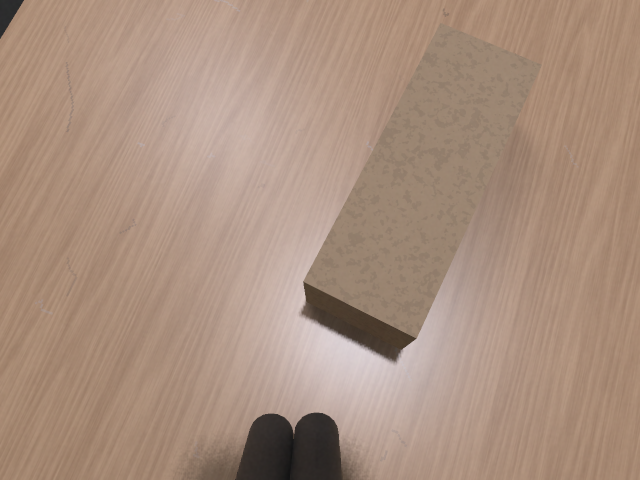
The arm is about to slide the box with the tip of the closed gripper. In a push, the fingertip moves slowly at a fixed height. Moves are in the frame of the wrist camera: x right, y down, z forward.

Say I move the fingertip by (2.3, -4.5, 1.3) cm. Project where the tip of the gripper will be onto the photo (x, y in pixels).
(368, 295)

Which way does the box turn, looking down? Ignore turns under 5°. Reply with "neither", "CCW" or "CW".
neither

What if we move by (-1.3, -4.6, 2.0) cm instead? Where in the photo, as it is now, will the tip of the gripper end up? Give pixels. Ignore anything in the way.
(259, 290)

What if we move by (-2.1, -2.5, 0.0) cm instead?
(225, 363)

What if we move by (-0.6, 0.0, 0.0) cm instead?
(274, 448)
